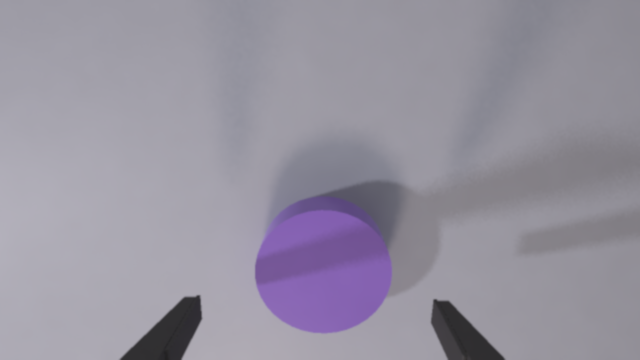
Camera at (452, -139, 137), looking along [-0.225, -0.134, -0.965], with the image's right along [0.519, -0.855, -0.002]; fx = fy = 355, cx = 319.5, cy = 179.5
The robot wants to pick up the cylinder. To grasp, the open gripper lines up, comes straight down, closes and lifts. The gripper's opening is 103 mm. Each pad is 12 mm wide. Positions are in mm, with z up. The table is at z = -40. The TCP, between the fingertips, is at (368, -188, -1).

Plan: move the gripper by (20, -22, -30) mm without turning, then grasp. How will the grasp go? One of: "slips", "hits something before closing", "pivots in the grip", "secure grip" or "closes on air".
hits something before closing

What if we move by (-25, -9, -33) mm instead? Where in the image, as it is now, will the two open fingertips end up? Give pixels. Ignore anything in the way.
(215, 310) and (400, 313)

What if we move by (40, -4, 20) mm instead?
(242, 263) and (521, 268)
